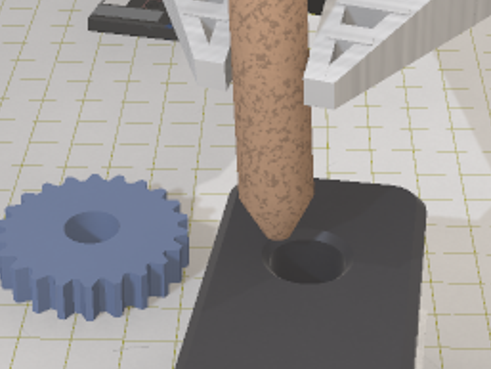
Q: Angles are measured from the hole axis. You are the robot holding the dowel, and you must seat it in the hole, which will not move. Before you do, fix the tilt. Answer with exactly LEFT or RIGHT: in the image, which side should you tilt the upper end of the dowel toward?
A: RIGHT
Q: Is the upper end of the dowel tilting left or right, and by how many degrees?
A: Left, 3 degrees
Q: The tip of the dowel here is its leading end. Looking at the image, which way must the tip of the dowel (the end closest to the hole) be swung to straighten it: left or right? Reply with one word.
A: left
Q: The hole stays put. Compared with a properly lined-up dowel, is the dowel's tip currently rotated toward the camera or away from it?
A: The tip is rotated 8° toward the camera.
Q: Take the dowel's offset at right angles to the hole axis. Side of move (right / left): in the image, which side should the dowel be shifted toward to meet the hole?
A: Right
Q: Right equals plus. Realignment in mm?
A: 4.8 mm
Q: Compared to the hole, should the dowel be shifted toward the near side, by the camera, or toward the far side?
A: Toward the near side, 2.6 mm.
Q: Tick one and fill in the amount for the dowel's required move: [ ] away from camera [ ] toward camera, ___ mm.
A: Toward camera, 2.6 mm
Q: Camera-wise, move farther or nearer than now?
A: Nearer
